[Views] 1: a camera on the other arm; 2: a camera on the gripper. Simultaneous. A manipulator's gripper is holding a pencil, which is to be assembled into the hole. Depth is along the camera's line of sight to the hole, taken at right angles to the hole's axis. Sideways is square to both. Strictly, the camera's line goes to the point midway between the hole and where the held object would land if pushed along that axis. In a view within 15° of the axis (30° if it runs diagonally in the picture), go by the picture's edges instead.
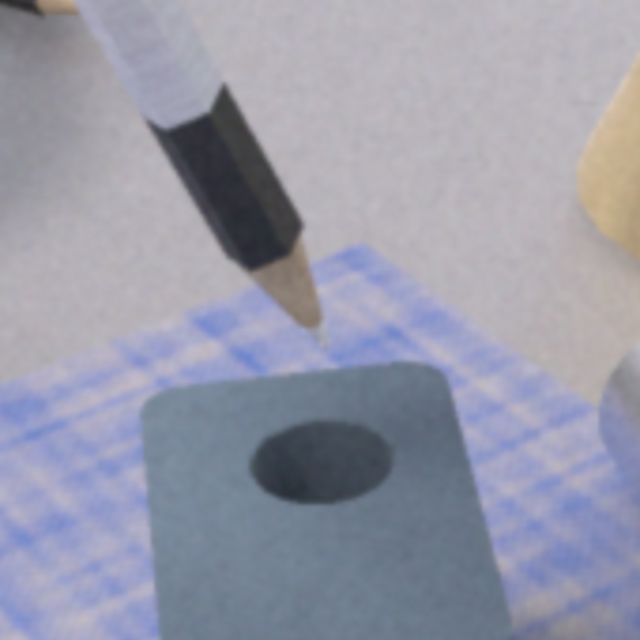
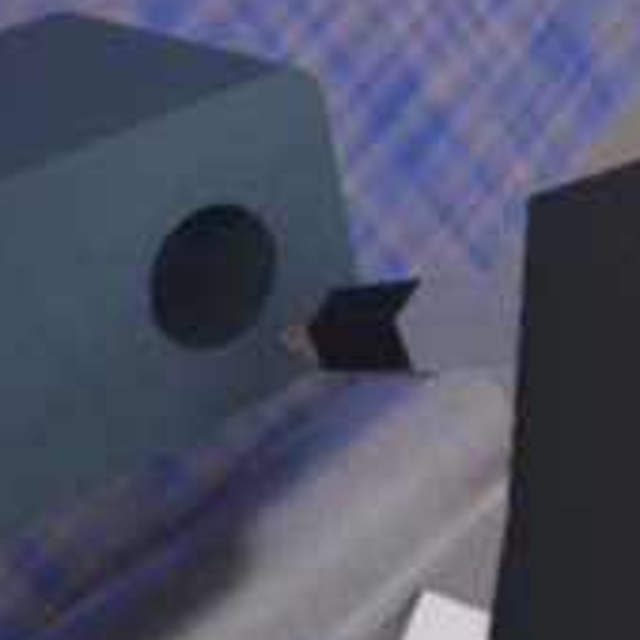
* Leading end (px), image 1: (326, 346)
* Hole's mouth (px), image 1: (322, 460)
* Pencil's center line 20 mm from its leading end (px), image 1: (248, 211)
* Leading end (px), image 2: (287, 336)
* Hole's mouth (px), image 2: (215, 277)
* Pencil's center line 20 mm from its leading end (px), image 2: (368, 331)
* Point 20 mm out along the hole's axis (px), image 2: (328, 323)
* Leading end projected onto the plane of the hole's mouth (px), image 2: (195, 297)
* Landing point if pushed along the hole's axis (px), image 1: (335, 473)
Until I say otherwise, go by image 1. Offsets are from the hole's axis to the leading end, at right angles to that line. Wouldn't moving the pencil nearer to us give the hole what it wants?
No
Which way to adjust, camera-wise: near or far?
Far.
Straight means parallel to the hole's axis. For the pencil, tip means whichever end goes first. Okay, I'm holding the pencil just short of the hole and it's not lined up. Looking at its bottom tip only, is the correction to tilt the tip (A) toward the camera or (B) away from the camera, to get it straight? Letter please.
A
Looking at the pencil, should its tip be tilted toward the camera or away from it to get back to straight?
toward
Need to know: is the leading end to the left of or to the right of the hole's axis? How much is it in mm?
1.3 mm right
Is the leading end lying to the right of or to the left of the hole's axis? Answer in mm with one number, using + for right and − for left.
1.3
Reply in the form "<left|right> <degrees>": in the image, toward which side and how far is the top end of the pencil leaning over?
left 19
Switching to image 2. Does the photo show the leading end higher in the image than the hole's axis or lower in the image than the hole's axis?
Lower
